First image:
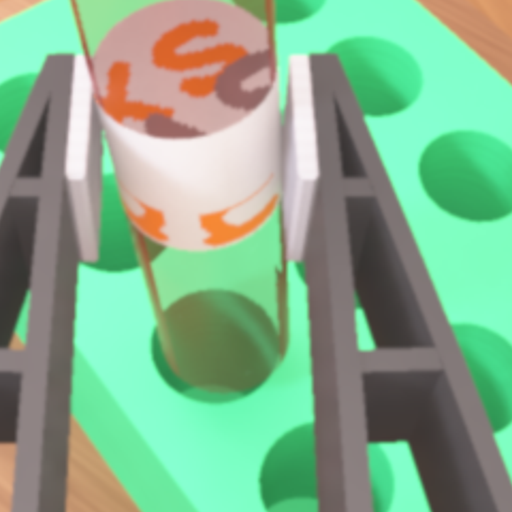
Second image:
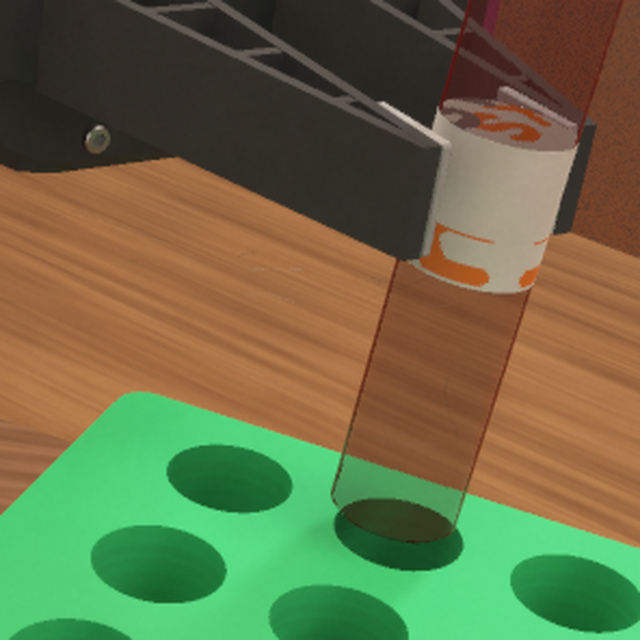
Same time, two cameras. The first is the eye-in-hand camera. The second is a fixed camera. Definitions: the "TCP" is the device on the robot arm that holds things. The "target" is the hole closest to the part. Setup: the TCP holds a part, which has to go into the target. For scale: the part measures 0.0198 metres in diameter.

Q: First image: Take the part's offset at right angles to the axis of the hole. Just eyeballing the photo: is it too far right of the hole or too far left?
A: It's too far right.
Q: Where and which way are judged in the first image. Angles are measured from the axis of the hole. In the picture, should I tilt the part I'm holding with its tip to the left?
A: Yes
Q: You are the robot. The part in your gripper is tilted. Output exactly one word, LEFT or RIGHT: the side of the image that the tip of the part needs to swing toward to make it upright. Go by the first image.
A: LEFT
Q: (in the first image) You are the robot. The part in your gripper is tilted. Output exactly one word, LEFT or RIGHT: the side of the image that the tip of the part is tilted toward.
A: RIGHT
